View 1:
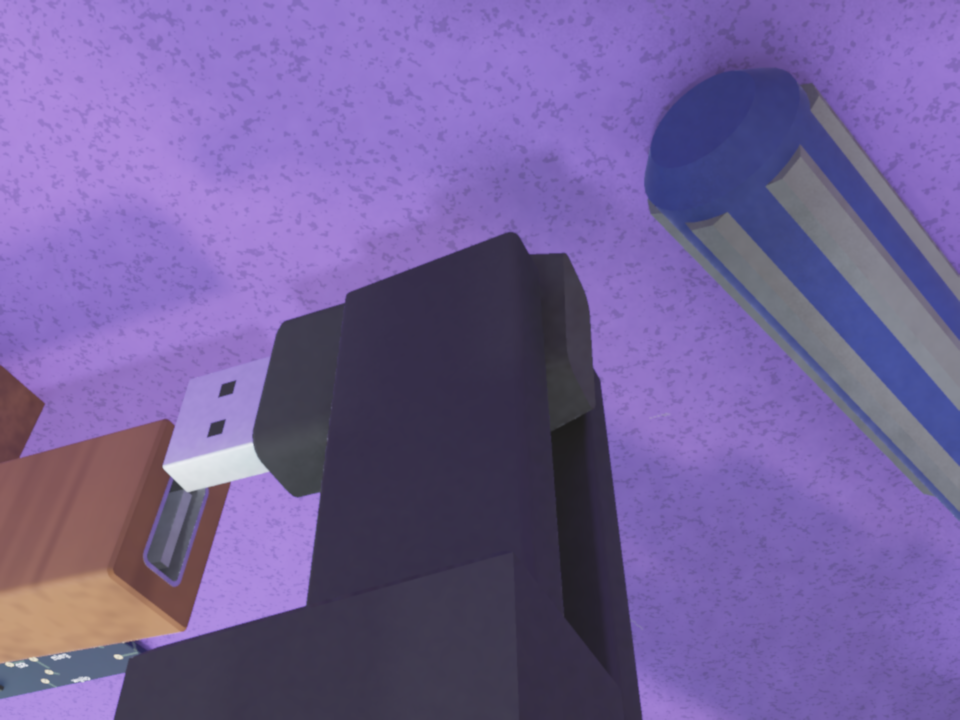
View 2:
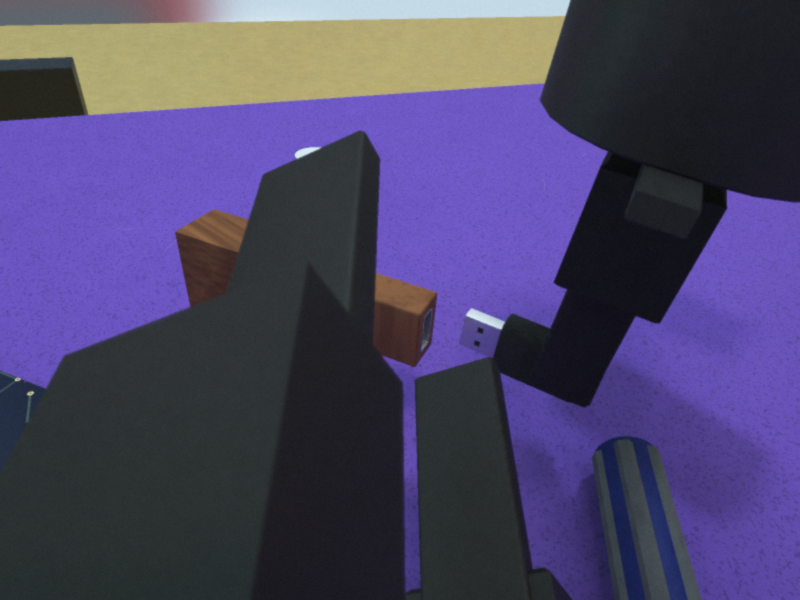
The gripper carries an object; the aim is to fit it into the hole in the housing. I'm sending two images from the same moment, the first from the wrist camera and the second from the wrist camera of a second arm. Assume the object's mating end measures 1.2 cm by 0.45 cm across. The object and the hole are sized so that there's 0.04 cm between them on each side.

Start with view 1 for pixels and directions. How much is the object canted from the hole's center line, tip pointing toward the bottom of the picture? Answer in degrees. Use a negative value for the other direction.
+1
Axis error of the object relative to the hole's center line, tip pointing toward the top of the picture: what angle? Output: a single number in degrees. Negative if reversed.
-1
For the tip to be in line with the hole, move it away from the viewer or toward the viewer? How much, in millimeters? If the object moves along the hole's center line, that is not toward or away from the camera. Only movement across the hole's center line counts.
away, 6 mm
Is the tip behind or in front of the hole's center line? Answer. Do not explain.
in front
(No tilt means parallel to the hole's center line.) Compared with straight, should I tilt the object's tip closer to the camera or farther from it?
Farther from the camera.
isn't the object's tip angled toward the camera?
yes
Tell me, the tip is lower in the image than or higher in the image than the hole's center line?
higher
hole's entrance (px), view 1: (177, 521)
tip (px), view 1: (187, 434)
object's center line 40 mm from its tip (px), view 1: (550, 335)
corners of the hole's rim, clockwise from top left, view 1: (178, 462), (206, 488), (175, 584), (145, 559)
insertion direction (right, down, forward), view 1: [-0.90, 0.23, 0.37]
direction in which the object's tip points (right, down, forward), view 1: [-0.92, 0.25, 0.30]
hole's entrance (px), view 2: (426, 330)
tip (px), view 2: (464, 326)
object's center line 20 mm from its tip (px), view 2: (525, 351)
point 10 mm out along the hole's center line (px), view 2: (457, 340)
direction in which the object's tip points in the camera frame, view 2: [-0.88, -0.37, 0.32]
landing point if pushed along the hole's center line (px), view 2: (438, 317)
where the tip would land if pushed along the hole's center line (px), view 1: (122, 451)
